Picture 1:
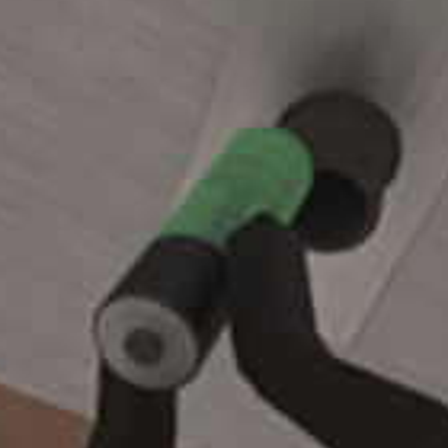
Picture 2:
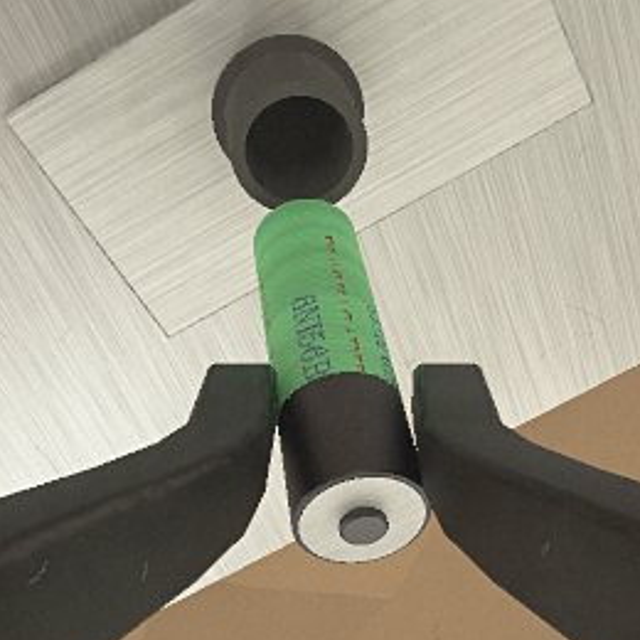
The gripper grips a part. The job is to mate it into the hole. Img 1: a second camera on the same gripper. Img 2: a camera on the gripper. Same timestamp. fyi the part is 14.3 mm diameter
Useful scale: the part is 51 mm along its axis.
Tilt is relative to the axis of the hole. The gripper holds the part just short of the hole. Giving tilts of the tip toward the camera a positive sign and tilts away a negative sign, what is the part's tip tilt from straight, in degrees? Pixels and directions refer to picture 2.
+10.2°

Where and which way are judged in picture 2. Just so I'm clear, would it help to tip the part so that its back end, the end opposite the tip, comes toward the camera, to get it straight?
Yes

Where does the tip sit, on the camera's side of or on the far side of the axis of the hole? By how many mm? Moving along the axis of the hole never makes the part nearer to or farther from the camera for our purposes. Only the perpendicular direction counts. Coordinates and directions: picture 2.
far side, 11.9 mm

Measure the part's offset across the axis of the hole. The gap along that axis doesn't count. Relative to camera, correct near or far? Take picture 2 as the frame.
Near
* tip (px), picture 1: (268, 167)
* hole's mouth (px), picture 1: (322, 207)
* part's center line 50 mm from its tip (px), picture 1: (145, 344)
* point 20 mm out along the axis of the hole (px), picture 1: (304, 285)
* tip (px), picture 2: (304, 241)
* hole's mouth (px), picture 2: (299, 149)
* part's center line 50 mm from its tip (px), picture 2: (362, 521)
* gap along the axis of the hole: 3.1 mm
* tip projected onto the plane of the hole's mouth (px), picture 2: (302, 233)
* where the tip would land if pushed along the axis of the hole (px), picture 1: (271, 156)

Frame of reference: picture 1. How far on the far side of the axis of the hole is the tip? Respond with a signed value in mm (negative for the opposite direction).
-7.1
